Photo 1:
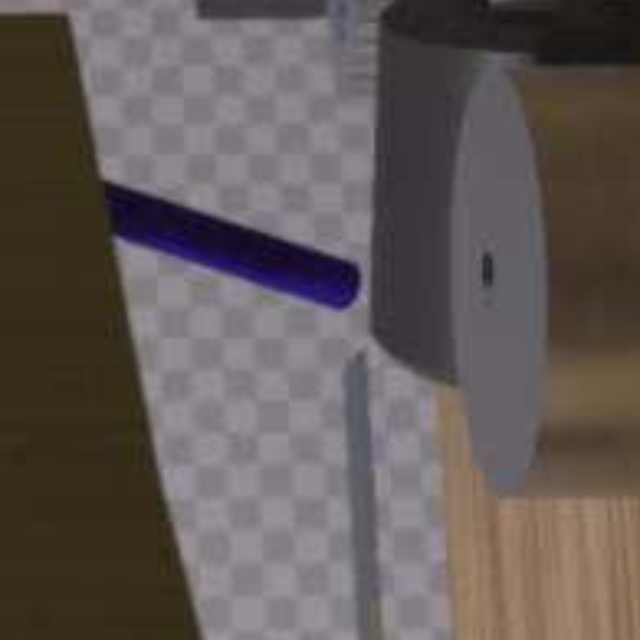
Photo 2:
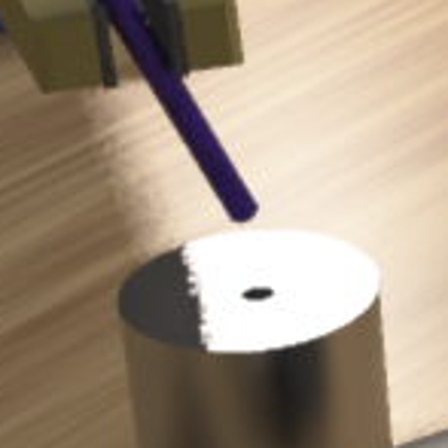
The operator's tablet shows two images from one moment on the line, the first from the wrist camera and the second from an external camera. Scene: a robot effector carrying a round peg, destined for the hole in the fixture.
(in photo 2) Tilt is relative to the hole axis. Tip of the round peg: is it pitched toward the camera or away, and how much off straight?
Away, 4°
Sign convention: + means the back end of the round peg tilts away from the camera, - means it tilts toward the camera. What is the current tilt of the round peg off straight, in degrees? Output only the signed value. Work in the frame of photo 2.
-4
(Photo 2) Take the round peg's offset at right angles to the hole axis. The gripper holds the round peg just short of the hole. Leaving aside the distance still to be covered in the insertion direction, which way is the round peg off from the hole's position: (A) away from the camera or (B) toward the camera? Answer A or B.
A
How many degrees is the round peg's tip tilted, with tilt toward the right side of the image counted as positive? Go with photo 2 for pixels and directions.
21°
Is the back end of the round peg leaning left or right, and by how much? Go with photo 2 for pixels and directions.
Left, 21°
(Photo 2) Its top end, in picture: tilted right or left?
left
